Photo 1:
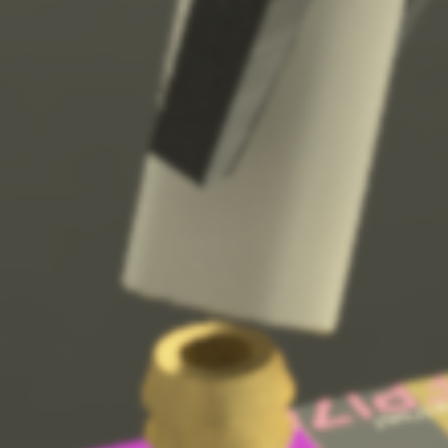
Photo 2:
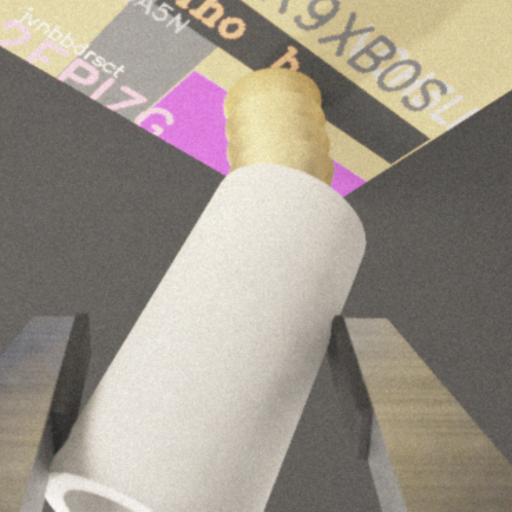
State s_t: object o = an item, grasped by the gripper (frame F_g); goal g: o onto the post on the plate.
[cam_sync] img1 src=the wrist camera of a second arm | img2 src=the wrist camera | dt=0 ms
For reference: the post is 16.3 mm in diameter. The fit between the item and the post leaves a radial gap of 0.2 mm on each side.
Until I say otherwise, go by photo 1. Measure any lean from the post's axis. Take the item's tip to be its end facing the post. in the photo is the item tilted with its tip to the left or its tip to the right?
left
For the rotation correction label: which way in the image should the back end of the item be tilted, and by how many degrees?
Left, 15°
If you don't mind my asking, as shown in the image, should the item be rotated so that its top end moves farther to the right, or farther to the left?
Its top end should move 15° farther to the left.
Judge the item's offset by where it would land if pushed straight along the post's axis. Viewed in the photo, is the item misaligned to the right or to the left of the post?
Right
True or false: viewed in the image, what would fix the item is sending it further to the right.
False
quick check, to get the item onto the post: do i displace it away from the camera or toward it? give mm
away from the camera, 0.9 mm
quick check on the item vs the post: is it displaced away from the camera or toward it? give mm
toward the camera, 0.9 mm
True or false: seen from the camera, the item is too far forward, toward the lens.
True
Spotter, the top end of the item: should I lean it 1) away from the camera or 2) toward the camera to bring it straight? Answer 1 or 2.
2
